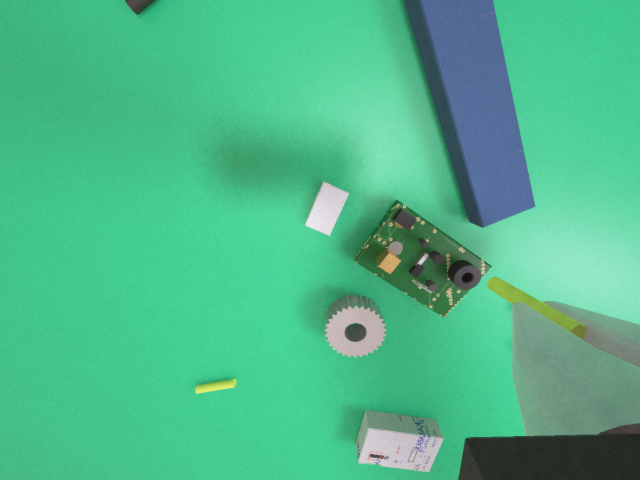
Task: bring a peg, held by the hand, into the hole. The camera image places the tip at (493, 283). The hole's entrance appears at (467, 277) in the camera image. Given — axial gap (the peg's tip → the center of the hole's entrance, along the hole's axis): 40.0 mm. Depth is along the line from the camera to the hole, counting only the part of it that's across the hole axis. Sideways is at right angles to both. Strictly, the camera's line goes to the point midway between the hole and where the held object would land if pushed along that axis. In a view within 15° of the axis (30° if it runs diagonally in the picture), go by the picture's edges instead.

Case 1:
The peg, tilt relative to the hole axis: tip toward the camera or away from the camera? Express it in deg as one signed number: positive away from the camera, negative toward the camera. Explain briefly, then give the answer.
If it were straight, the peg would be seen about 42° from end-on
It's seen about 48° from end-on
Its tail end leans 48 - 42 = 6° away from the camera, so its tip points toward the camera
Answer: -6
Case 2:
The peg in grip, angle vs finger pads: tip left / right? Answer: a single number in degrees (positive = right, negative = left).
-8
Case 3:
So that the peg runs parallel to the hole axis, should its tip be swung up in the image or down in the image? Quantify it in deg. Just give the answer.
up, 5 degrees
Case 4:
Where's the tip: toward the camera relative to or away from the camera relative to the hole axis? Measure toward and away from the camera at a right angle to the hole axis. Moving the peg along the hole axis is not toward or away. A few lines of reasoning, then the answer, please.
Tip at (493, 283), hole at (467, 277)
Gap along the axis ≈ 40.0 mm
Pushed straight in, it lands at (444, 246)
Its miss has a component of 38.7 px toward the camera
Scale that way ≈ 1.71 px/mm
Offset = 38.7 / 1.71 = 22.6 mm
Answer: toward
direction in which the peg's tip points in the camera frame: [-0.13, -0.28, 0.95]
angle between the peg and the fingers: 8 degrees
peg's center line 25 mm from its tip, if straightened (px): (554, 328)
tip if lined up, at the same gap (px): (523, 325)
